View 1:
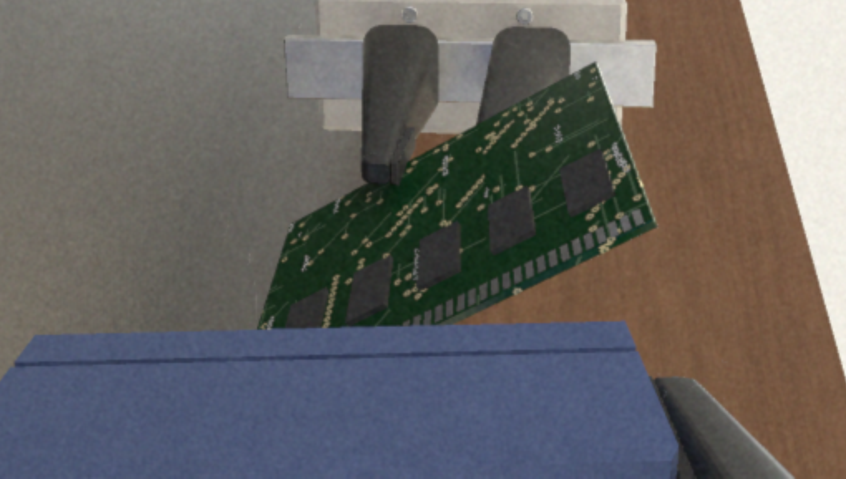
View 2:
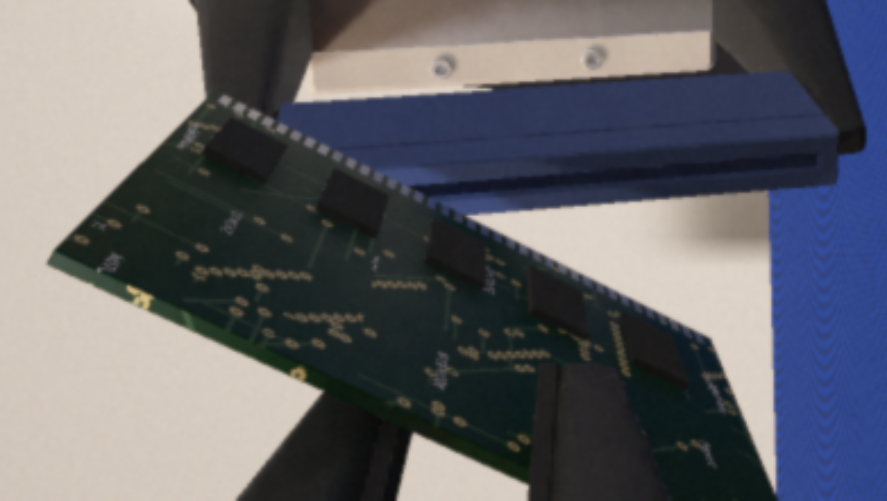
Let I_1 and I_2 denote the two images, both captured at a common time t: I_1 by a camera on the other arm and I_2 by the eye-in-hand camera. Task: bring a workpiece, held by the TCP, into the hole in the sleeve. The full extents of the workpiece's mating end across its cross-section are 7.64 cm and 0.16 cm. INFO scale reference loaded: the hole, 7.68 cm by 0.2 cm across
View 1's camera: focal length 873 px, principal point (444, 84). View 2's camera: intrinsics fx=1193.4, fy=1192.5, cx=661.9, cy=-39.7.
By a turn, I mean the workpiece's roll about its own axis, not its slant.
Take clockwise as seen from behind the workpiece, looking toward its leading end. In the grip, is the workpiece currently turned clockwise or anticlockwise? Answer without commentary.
Clockwise

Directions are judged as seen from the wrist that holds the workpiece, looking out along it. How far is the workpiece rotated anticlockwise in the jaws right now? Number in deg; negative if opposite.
-30

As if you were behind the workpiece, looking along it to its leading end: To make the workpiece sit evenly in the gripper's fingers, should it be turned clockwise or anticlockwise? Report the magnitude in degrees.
Anticlockwise, 30°

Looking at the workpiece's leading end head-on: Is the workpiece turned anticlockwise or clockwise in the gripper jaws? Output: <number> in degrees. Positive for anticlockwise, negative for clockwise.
+30
